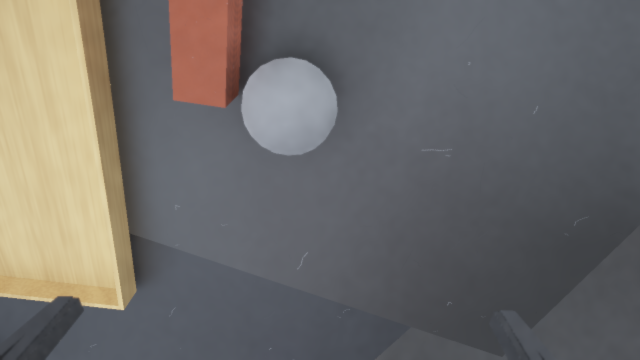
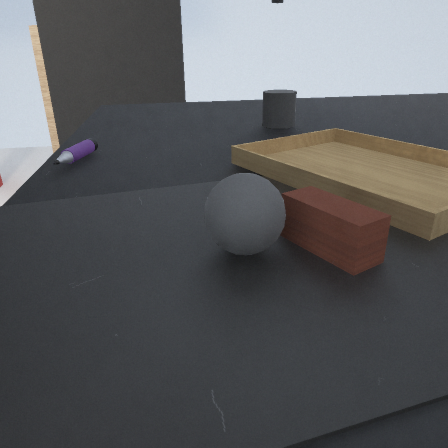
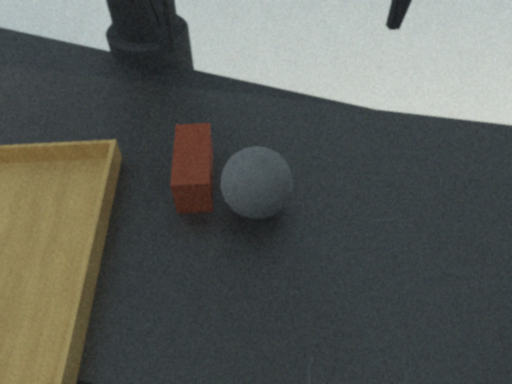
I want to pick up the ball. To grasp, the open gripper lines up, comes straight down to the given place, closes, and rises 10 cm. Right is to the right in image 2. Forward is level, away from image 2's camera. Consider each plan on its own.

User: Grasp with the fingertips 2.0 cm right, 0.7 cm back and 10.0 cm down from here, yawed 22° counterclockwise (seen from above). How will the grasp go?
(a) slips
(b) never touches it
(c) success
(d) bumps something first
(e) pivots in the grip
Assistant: a

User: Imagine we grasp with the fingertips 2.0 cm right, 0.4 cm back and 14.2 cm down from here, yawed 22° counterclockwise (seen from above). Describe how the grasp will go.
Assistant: It's held firmly, and lifts cleanly.

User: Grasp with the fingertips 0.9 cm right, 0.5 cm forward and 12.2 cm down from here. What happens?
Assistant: It slips out as the fingers close.
